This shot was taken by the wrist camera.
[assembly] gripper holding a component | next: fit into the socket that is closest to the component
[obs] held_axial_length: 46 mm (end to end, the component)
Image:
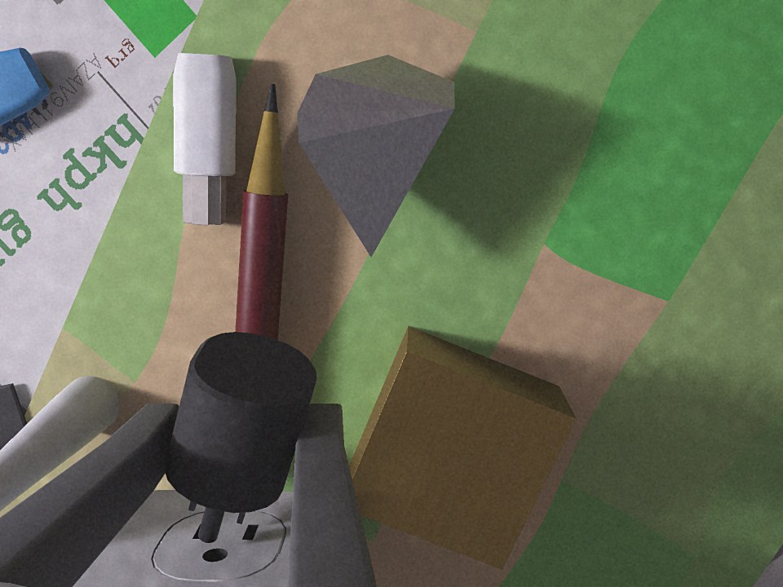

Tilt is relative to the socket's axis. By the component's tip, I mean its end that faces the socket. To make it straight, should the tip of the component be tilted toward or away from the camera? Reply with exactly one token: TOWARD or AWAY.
TOWARD

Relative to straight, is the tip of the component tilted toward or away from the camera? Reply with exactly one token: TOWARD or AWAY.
AWAY

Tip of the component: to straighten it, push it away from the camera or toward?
Toward

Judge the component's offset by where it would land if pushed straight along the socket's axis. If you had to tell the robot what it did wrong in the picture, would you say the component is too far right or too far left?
I'd say it's too far left.

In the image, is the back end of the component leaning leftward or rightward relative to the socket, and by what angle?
Rightward, 15°

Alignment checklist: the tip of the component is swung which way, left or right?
left

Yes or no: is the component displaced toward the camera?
No

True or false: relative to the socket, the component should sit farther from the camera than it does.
False

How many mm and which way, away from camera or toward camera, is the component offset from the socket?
3.7 mm away from the camera.
